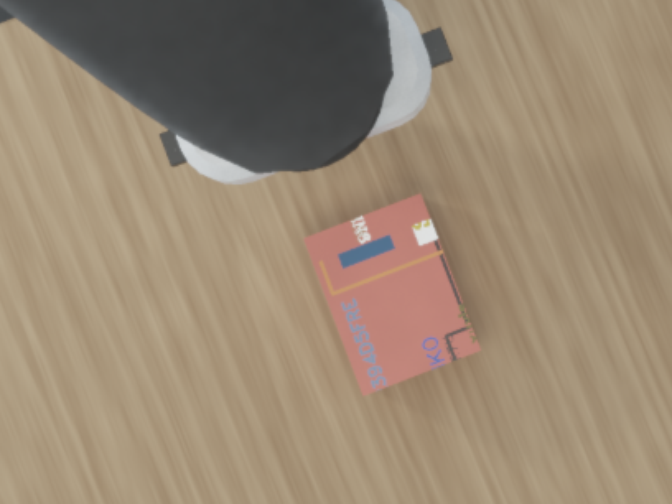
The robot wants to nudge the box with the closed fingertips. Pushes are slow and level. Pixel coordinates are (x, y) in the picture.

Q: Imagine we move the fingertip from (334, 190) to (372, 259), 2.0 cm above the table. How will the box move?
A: It slides along with almost no turn.
